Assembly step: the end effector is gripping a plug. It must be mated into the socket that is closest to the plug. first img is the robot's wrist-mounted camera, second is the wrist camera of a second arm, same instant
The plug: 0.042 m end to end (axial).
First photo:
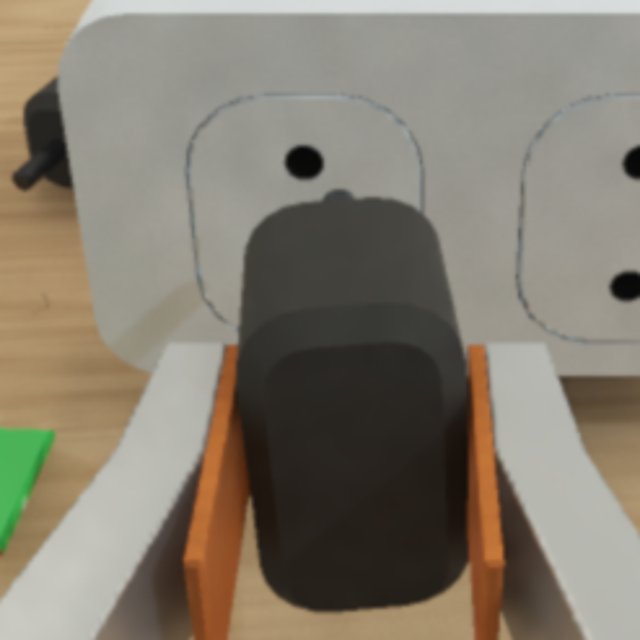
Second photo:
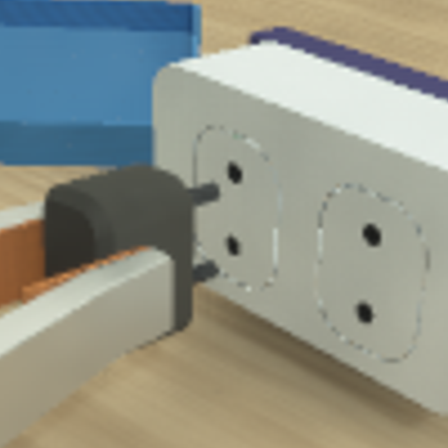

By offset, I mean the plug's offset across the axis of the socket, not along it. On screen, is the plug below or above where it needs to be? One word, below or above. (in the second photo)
below
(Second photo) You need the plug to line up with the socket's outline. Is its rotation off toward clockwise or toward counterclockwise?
It's off toward counterclockwise.
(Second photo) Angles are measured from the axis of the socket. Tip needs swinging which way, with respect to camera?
Toward the camera.
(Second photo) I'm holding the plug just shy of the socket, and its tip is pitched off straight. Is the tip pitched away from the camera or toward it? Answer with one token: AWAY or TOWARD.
AWAY
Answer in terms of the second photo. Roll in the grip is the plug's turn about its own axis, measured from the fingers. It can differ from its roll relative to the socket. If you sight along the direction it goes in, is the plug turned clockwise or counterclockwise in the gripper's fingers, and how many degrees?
Counterclockwise, 3 degrees
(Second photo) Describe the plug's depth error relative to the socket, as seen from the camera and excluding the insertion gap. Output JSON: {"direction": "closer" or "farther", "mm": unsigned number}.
{"direction": "closer", "mm": 5}
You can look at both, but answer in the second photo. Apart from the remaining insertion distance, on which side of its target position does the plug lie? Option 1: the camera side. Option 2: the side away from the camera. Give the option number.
1
